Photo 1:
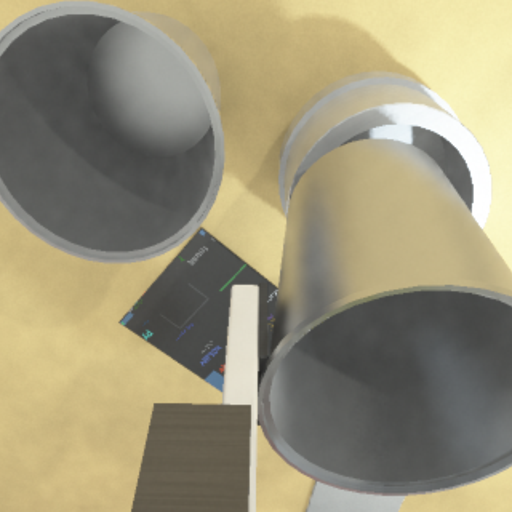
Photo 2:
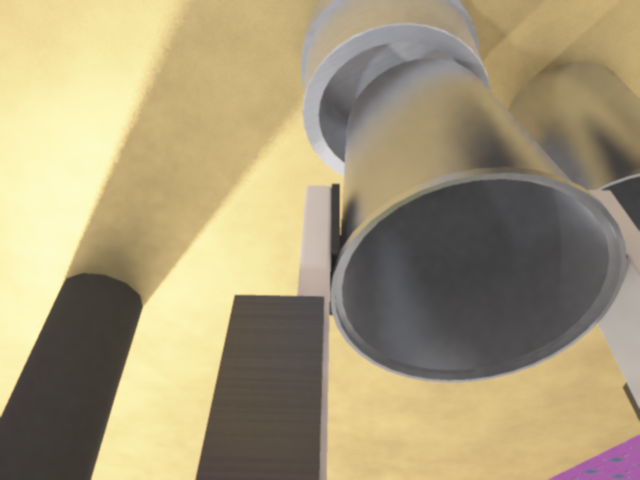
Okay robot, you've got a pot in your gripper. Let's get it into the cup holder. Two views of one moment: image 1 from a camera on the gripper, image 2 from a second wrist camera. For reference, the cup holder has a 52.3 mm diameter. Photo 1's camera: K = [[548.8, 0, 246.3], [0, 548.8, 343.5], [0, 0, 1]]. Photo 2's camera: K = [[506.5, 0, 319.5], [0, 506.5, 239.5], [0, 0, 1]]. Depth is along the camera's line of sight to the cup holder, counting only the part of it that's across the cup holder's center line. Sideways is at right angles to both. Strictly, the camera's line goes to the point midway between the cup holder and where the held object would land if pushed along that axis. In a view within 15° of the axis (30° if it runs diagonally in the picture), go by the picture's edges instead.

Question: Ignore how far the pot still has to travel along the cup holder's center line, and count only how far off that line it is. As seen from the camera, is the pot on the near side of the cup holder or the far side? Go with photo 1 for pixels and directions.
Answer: near

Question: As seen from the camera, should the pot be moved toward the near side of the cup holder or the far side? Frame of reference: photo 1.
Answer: far

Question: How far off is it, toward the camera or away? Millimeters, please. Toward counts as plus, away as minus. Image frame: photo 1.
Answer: +4 mm

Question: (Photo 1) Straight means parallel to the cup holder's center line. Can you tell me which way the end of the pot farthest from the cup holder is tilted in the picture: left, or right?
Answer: Left

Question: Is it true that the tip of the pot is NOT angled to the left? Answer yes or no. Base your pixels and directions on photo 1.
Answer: yes

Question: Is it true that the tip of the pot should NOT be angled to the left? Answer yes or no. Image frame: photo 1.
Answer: no

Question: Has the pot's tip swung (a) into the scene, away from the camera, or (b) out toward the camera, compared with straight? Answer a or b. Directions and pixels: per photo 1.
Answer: b

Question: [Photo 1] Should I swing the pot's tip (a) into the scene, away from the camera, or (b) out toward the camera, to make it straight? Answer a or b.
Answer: a

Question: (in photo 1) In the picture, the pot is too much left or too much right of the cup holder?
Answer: Too much left
